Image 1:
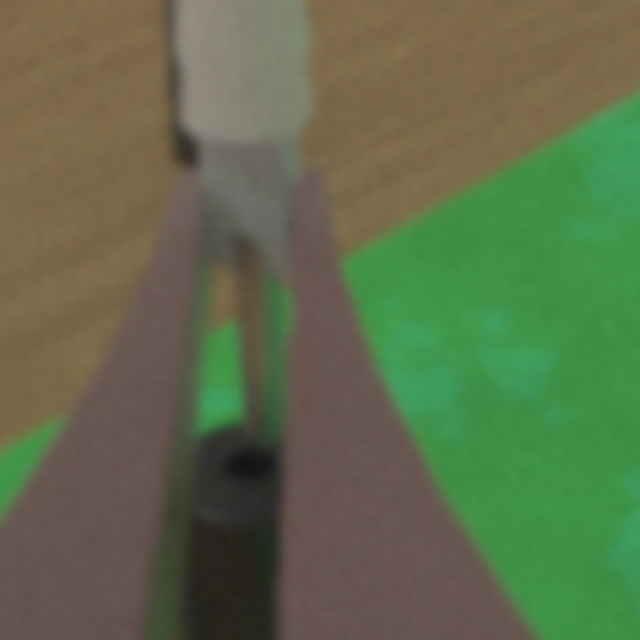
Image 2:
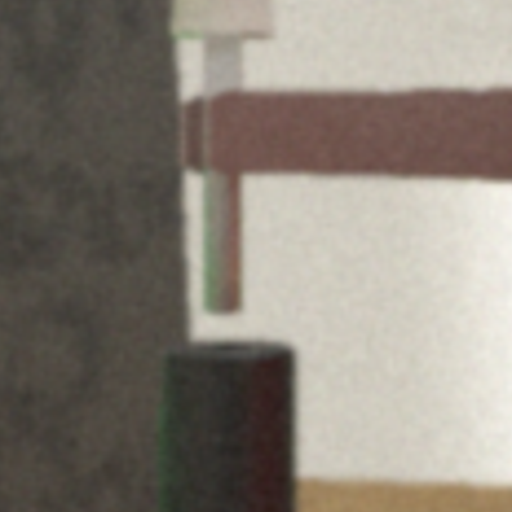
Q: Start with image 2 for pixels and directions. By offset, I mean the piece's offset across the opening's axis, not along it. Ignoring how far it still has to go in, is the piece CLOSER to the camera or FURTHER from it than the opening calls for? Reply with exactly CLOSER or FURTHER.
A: FURTHER
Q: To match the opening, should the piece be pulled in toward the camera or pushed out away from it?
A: Pulled in
